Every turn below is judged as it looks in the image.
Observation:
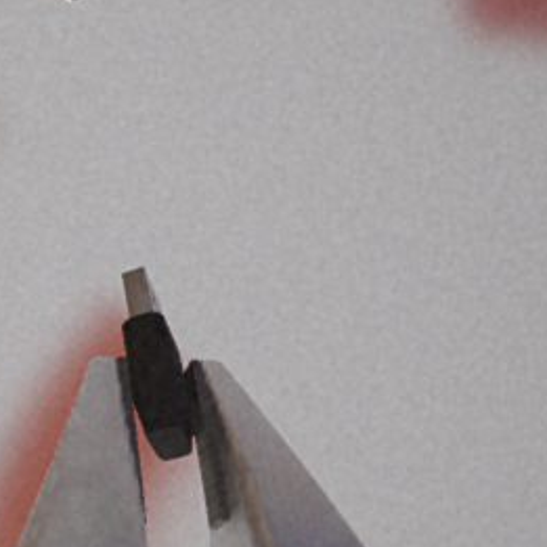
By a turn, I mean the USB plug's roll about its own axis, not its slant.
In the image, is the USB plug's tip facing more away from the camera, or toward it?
away
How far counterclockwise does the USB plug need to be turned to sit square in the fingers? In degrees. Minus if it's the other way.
-31
